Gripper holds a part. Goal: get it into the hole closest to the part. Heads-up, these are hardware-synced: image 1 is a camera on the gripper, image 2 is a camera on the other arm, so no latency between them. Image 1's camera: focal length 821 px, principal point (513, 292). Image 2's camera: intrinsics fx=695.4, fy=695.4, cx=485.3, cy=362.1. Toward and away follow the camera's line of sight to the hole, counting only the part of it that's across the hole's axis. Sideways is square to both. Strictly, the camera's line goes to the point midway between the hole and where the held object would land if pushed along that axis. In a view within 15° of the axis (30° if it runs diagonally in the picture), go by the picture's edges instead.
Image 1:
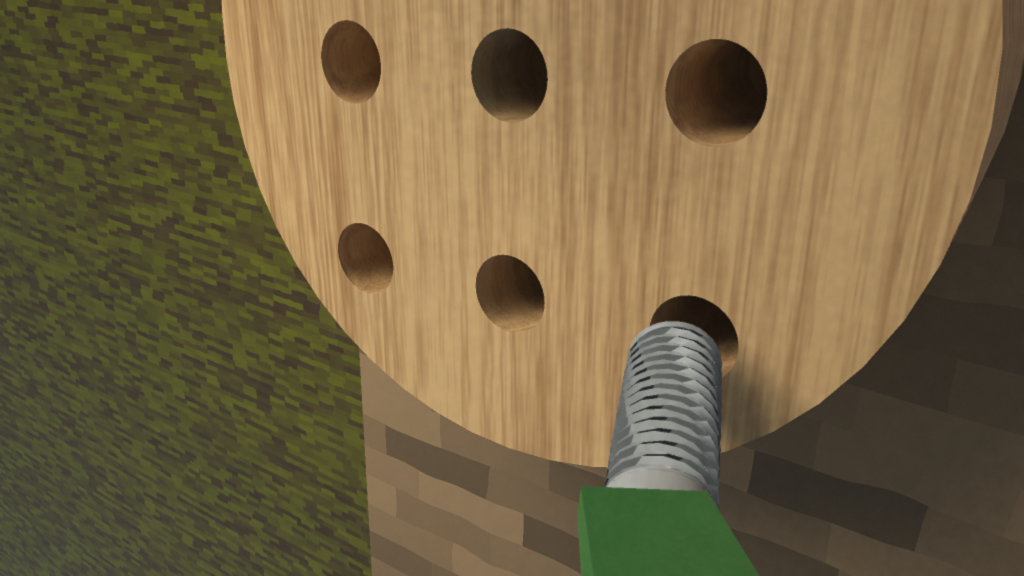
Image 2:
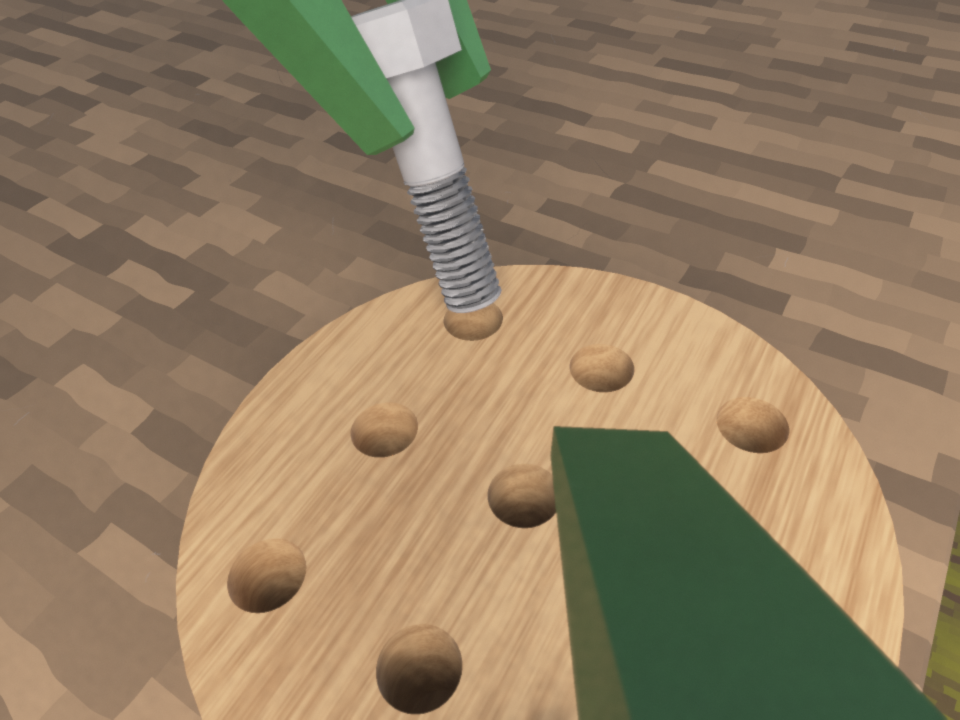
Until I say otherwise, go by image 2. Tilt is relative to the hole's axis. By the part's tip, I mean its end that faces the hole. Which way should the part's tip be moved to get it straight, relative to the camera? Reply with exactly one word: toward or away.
away

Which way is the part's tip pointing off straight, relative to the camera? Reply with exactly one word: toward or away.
toward

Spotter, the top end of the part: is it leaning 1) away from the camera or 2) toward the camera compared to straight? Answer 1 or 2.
1

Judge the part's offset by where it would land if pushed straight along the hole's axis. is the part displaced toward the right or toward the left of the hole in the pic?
toward the right

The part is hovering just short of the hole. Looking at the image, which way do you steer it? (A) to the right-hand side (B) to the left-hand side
B

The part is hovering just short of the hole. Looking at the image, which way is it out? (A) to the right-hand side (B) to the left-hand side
A

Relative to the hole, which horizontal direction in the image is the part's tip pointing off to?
Right

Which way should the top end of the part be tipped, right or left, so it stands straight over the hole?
It should be tipped right.
